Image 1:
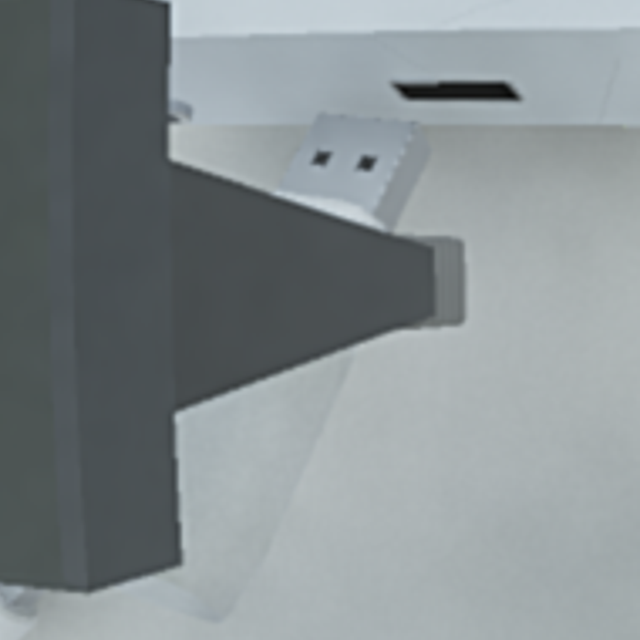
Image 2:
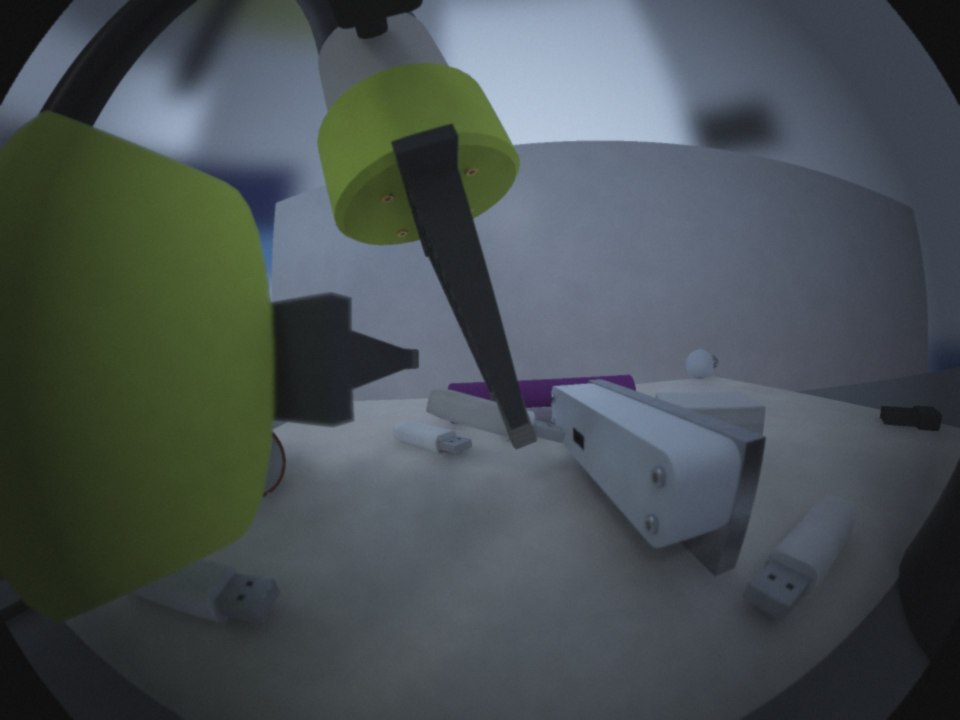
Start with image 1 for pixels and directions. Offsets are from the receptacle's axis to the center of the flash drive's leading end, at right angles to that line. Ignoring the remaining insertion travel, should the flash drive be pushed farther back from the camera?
No.

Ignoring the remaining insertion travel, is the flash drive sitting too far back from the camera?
Yes.

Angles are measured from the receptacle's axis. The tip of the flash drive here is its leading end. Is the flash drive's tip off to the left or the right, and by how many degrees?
The right, 15°

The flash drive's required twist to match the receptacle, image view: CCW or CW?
CW

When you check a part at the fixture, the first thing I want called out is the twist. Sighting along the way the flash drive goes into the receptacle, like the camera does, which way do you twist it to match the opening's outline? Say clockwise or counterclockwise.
clockwise

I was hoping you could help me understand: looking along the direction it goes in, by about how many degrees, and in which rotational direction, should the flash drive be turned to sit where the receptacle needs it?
5° clockwise

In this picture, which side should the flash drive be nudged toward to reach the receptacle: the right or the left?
It should be nudged toward the right.

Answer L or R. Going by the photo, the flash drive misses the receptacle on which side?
L

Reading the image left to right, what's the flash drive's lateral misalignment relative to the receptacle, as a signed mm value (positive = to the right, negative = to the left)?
-7.2 mm

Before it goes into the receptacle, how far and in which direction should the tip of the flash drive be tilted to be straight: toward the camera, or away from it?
12° toward the camera

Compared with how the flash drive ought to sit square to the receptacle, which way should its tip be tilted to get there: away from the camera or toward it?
Toward it
